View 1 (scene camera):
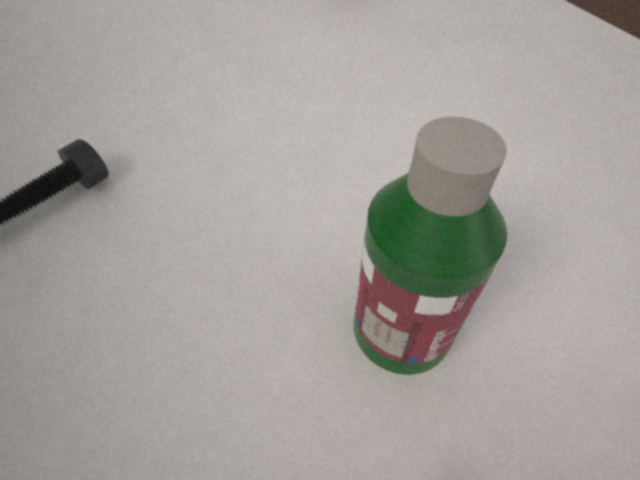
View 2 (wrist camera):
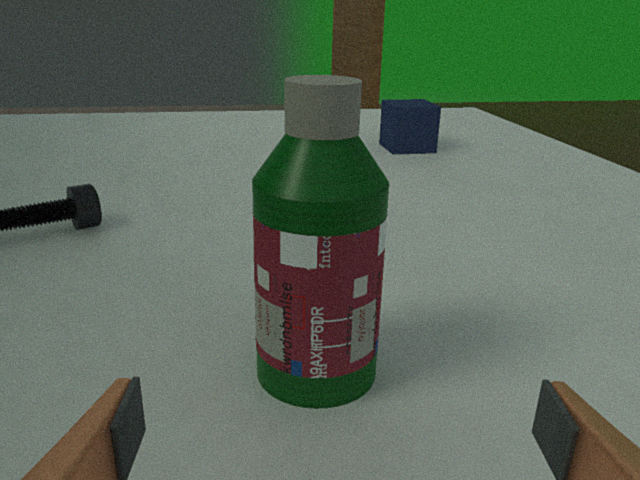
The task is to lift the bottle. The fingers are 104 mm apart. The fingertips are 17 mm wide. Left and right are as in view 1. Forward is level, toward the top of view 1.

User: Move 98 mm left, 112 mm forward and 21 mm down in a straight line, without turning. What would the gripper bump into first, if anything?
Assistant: The bottle
